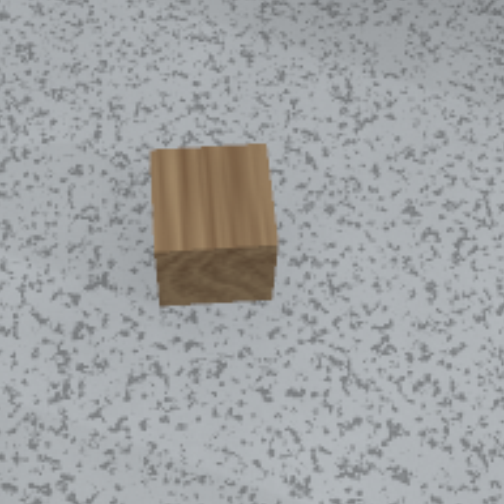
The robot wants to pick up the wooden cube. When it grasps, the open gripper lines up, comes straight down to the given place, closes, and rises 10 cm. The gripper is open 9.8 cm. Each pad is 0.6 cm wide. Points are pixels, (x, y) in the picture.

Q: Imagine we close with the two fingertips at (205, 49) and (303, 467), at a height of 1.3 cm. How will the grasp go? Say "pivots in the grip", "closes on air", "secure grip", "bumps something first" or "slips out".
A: secure grip
